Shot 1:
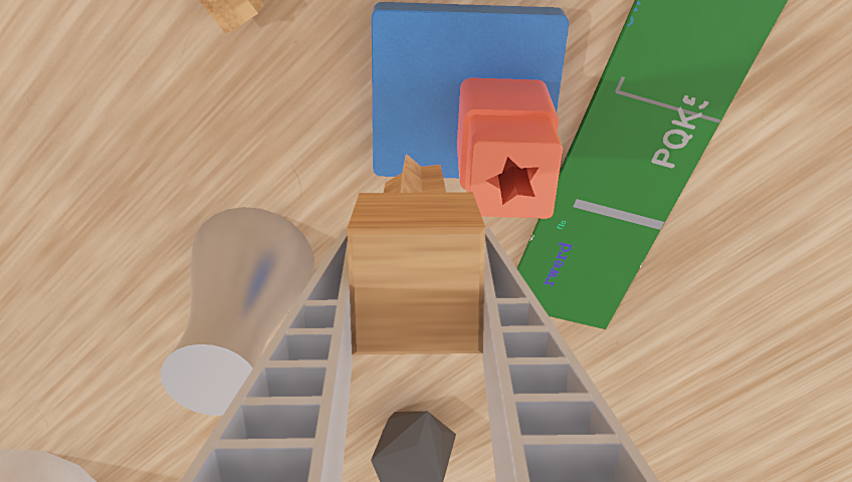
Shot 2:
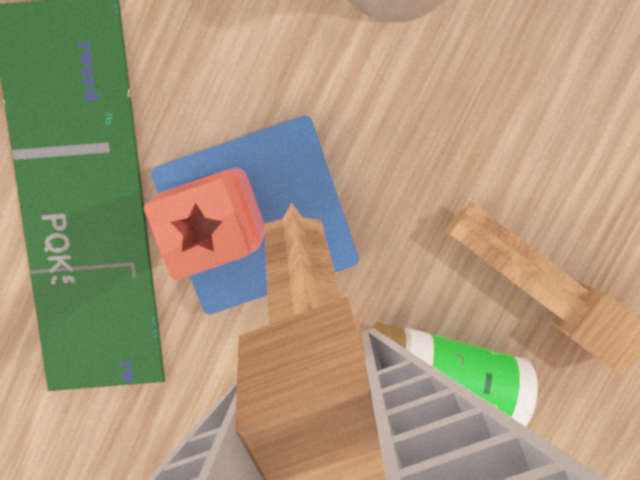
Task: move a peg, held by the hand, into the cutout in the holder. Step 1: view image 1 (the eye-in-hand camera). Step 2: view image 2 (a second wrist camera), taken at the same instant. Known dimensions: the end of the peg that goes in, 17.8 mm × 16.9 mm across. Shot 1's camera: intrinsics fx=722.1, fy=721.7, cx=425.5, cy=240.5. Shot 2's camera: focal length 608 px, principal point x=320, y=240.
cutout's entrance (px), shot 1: x=514, y=181
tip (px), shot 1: x=415, y=182
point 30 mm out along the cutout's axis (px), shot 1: x=523, y=229
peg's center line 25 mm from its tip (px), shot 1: x=416, y=200
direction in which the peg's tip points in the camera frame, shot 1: [-0.02, -0.28, 0.96]
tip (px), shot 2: x=293, y=230
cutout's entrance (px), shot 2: x=196, y=230
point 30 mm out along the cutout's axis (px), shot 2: x=178, y=243
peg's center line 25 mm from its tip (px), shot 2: x=298, y=266
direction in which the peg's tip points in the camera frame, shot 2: [-0.10, -0.42, 0.90]
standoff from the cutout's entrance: 18.7 mm
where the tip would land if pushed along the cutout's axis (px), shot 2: x=294, y=223
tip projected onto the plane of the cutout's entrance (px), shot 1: x=416, y=155
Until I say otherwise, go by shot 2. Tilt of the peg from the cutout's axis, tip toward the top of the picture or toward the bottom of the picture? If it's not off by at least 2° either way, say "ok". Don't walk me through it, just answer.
up
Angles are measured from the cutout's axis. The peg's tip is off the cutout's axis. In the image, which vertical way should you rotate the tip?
Down
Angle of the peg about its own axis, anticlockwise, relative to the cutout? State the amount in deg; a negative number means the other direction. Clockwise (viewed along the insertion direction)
2
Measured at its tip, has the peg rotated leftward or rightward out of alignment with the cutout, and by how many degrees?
Leftward, 5°
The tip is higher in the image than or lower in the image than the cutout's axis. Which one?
higher
